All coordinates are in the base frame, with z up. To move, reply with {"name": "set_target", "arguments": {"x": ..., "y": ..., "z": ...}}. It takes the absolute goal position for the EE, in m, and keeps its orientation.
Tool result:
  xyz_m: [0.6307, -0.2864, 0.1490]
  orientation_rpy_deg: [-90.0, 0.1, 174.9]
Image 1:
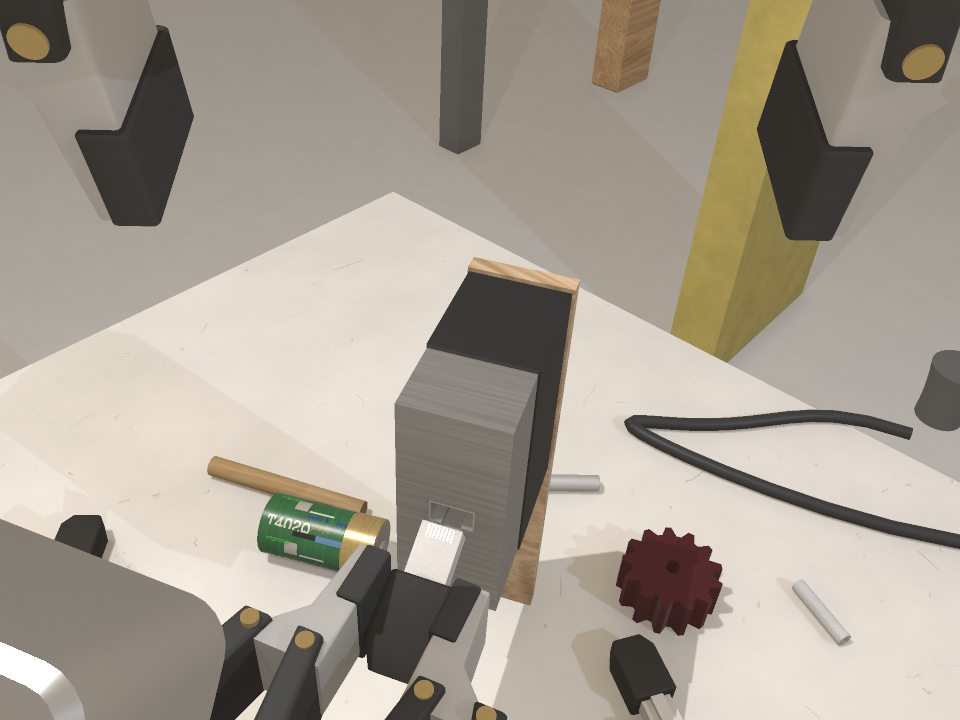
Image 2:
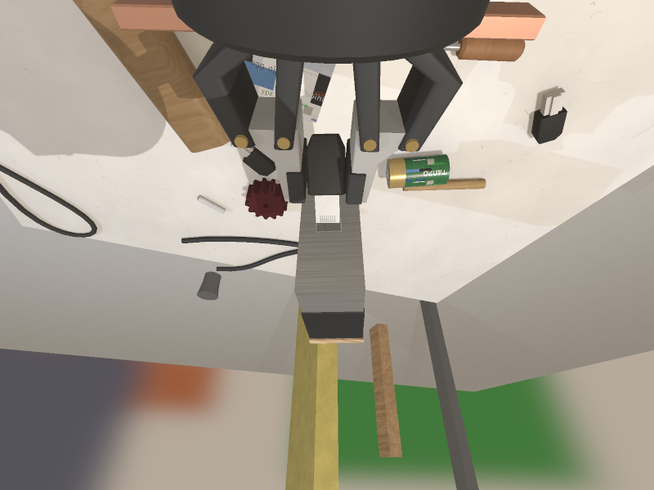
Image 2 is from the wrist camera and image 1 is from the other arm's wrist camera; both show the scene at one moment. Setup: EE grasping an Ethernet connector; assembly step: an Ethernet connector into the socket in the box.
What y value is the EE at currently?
-0.2864 m
